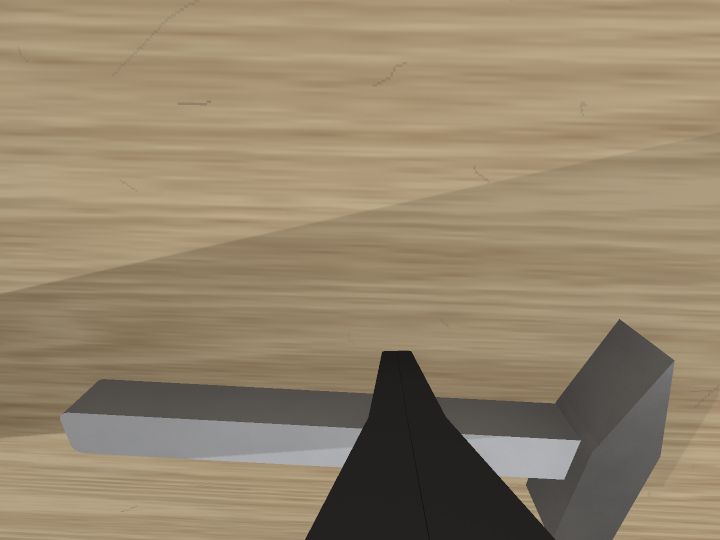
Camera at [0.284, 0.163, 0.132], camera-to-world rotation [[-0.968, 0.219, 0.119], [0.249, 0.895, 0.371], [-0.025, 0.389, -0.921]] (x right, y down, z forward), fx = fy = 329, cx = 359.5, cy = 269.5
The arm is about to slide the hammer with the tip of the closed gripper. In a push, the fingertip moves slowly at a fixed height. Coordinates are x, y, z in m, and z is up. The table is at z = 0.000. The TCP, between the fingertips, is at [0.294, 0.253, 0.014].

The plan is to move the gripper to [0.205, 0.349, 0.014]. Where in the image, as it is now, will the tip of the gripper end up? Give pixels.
[603, 471]

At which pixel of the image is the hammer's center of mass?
[557, 450]

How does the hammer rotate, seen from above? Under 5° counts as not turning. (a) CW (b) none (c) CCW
b

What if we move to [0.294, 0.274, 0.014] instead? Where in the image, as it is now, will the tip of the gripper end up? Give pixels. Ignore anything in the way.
[405, 390]
